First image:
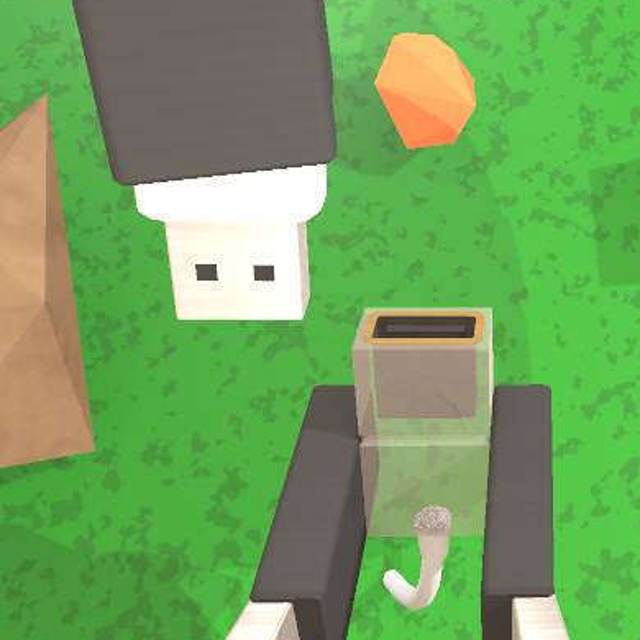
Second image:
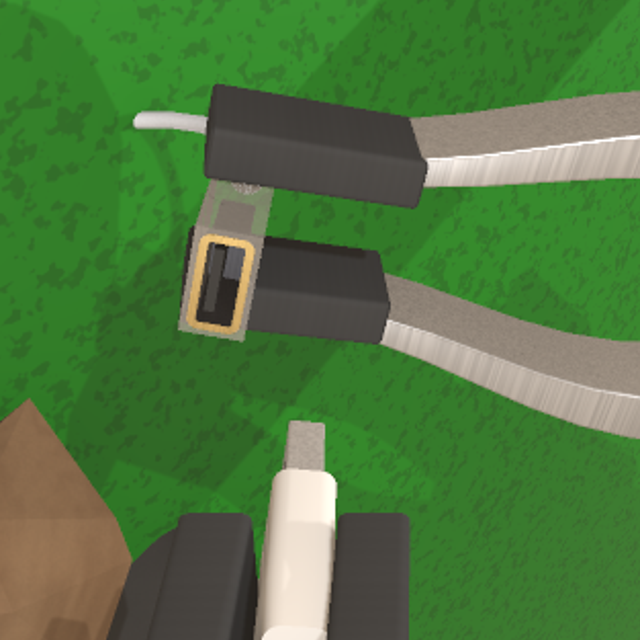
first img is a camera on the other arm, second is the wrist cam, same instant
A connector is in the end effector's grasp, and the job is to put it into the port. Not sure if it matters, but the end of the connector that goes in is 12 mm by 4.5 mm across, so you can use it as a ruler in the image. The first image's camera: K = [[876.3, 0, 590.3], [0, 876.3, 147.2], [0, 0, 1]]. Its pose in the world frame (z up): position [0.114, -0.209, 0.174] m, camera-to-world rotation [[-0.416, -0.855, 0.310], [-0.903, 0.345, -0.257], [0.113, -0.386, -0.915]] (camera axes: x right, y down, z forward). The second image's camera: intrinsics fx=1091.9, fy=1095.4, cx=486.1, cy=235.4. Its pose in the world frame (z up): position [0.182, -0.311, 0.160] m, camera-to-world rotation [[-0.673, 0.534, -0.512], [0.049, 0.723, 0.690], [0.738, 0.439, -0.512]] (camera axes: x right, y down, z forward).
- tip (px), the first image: (245,308)
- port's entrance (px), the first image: (424,327)
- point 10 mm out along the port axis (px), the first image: (421,256)
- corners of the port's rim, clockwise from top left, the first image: (377,316), (476,316), (473,338), (371,338)
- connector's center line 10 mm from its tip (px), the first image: (237,222)
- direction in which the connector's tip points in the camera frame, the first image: [-0.09, 0.91, 0.41]
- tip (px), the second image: (301,458)
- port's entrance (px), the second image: (220,285)
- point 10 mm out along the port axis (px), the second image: (209,328)
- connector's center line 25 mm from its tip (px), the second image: (293,602)
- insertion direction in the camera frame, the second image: [-0.08, -0.48, 0.87]
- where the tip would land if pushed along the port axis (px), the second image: (307,400)
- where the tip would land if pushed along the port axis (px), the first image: (258,405)

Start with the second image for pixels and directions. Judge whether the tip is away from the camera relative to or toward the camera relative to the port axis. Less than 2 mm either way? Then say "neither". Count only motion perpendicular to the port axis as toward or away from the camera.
away

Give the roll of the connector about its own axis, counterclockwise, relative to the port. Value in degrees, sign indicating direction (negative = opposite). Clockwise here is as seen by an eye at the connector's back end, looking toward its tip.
3.5

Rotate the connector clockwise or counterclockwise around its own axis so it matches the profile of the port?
clockwise

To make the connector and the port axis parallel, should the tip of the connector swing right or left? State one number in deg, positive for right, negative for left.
1.5

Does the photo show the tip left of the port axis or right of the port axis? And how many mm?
right, 13.9 mm

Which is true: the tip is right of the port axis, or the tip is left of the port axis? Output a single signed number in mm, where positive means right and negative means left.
13.9

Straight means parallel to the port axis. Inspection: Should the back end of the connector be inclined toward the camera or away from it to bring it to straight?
The back end should be inclined 2.6° away from the camera.

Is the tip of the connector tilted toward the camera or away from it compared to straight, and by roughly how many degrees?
Away from the camera, 2.6°

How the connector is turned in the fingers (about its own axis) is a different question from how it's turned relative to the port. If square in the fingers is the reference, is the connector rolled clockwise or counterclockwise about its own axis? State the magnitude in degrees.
clockwise, 9.3°

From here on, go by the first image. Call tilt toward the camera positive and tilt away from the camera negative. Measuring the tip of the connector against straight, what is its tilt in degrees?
-2.0°

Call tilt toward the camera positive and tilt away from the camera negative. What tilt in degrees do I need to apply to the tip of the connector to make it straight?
+2.0°

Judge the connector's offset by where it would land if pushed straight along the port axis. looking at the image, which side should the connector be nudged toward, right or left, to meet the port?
right

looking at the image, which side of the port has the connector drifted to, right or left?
left
